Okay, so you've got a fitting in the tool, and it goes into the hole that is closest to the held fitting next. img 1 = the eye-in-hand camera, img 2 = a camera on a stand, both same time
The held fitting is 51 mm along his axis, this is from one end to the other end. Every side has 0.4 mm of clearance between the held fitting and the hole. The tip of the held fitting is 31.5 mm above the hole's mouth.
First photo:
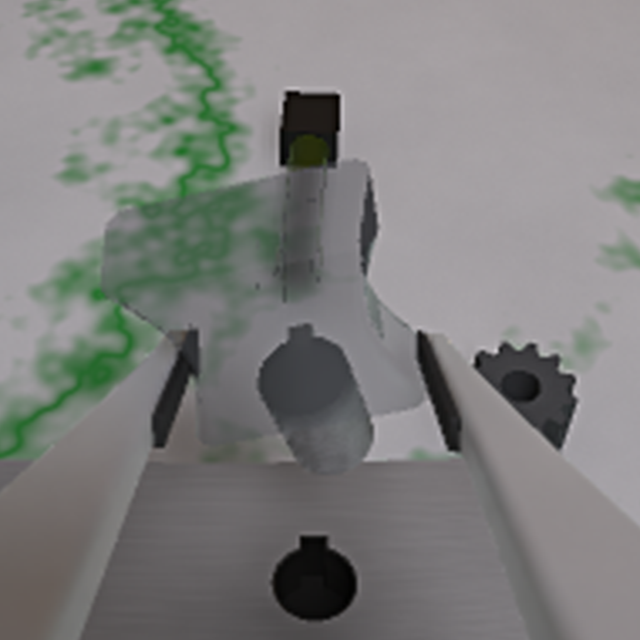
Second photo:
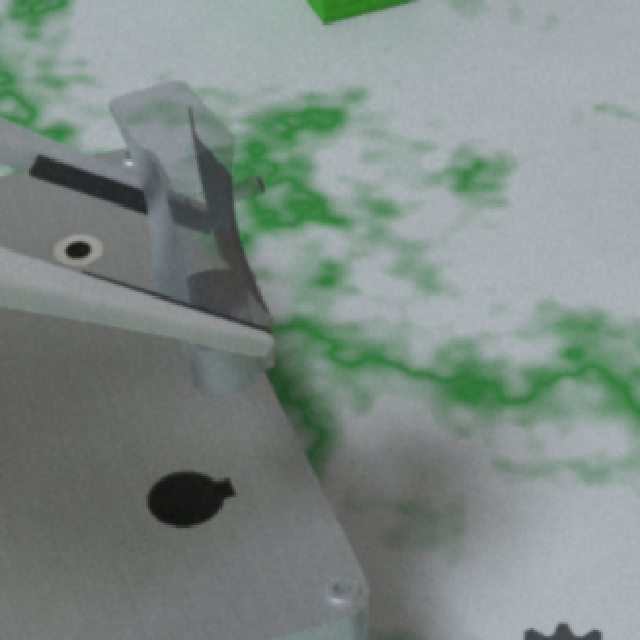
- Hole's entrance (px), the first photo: (314, 582)
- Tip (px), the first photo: (333, 439)
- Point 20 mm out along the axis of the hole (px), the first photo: (316, 527)
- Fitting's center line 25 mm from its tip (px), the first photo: (291, 351)
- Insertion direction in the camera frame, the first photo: [-0.04, 0.71, 0.70]
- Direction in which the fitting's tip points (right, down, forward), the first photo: [0.22, 0.64, 0.74]
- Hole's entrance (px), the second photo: (185, 499)
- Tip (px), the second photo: (228, 377)
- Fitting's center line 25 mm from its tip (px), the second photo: (200, 256)
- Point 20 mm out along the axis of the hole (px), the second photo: (178, 424)
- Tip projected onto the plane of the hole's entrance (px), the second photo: (236, 496)
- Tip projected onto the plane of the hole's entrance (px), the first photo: (328, 536)

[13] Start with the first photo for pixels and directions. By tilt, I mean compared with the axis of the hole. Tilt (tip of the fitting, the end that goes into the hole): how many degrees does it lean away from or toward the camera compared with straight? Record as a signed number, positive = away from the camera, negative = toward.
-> 5°

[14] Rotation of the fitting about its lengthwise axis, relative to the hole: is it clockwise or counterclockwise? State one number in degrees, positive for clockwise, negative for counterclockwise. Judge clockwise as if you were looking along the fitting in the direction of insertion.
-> -2

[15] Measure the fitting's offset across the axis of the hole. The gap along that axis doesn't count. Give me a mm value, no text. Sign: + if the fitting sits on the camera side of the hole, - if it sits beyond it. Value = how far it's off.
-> -9.5

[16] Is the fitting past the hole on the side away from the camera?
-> Yes

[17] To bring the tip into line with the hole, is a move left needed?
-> Yes

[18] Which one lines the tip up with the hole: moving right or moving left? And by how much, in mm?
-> Left, 2.1 mm
